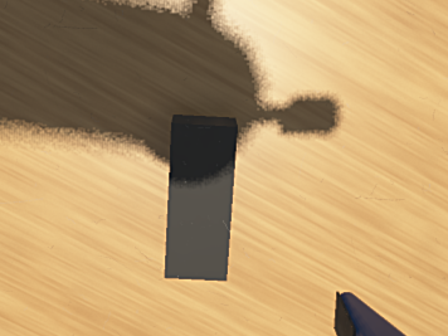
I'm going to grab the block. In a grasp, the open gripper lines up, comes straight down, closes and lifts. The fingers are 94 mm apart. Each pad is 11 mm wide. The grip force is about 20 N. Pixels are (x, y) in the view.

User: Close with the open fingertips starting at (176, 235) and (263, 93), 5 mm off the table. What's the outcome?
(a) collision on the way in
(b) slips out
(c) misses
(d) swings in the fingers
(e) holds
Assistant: a
